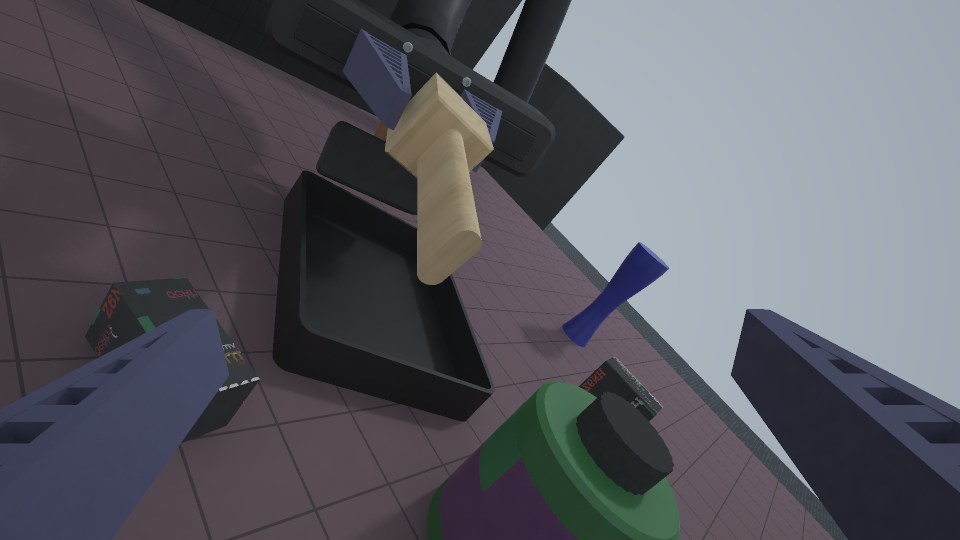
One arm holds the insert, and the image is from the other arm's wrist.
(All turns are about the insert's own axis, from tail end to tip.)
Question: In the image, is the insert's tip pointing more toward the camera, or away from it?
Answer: Toward

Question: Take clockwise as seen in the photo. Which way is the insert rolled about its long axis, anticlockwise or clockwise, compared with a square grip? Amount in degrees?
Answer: 14.7° clockwise

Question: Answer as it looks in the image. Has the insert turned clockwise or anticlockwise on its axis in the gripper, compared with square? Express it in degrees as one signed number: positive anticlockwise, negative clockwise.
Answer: -14.7
